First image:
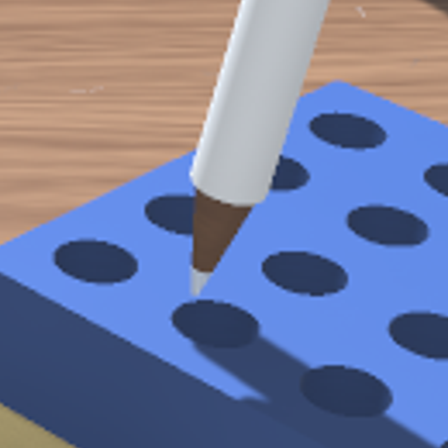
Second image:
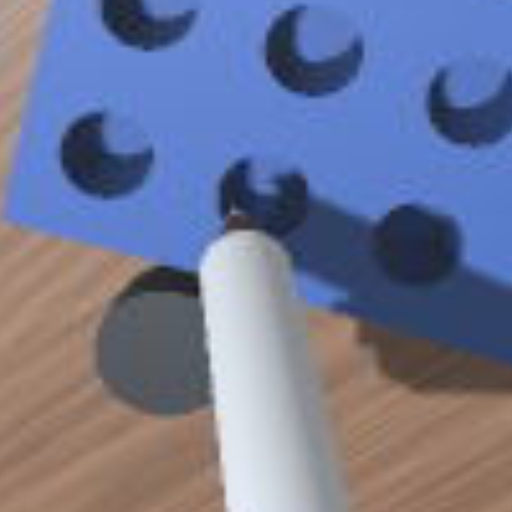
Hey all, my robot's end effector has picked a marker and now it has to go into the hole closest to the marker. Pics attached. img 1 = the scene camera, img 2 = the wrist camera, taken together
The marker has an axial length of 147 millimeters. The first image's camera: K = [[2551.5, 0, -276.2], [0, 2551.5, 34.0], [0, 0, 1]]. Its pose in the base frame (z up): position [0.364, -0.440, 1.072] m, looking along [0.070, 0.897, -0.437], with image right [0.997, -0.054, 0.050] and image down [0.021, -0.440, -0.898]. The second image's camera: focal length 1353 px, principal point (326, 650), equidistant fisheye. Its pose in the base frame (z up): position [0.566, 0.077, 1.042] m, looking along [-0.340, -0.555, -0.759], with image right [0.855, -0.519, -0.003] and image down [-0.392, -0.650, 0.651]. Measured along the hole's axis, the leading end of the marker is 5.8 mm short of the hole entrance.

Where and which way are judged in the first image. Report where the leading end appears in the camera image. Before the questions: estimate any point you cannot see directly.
(194, 293)
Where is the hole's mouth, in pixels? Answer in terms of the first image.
(215, 323)
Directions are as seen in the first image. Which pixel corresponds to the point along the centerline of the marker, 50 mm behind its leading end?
(258, 88)
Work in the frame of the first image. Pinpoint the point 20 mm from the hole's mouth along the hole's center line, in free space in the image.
(229, 240)
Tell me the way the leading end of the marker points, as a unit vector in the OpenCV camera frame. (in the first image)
[-0.16, 0.86, 0.49]
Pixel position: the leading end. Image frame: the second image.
(234, 212)
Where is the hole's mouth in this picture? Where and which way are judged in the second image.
(263, 198)
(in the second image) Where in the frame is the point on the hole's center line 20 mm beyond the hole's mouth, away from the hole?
(258, 238)
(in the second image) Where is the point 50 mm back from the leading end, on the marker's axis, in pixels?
(255, 330)
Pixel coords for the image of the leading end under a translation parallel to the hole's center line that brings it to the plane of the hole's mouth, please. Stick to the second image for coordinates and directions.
(236, 201)
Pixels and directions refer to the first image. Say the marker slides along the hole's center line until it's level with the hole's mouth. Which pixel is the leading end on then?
(190, 317)
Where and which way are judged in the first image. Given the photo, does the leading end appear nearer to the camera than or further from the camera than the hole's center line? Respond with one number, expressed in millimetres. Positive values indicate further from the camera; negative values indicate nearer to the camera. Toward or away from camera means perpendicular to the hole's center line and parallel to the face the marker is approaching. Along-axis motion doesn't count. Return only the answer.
0.8
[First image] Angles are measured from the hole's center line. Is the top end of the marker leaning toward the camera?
Yes
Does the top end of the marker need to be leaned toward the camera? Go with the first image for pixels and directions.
No
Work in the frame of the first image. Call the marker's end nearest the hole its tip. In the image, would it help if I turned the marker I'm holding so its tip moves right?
Yes
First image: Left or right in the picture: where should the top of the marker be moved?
Left
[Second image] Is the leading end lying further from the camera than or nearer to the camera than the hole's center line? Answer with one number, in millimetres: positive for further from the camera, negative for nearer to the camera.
1.3
